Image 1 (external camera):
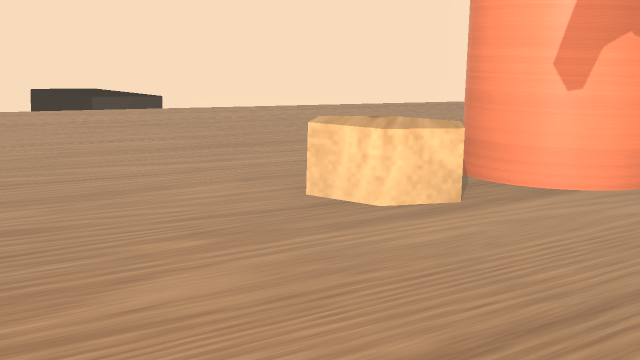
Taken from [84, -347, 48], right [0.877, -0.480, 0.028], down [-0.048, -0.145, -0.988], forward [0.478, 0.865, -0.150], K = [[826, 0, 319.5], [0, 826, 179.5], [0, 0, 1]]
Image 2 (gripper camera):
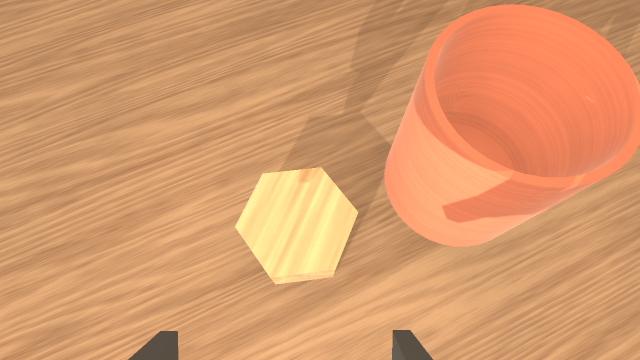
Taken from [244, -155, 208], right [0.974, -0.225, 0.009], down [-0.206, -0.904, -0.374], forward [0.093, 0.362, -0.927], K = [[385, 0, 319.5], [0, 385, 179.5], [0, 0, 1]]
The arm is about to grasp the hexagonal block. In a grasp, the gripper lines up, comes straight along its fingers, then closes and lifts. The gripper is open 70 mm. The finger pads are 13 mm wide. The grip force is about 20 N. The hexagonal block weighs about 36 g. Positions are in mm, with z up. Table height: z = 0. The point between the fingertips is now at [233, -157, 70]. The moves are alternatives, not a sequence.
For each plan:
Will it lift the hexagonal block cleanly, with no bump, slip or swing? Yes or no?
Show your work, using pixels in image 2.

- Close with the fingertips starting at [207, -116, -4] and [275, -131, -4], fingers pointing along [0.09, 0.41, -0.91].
Open fingertips: [232, 274] and [362, 274]
Their height above the table: -4 mm
Way in: a finger hits the table at [228, 290].
Answer: No

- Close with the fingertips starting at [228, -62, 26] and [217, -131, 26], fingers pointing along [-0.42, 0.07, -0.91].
Open fingertips: [247, 153] and [246, 292]
Their height above the table: 26 mm
Way in: clear.
The fingers overlap it by 2 mm from their tips.
They meet a corner or a slope.
That's too steep for friction to hold.
Answer: No
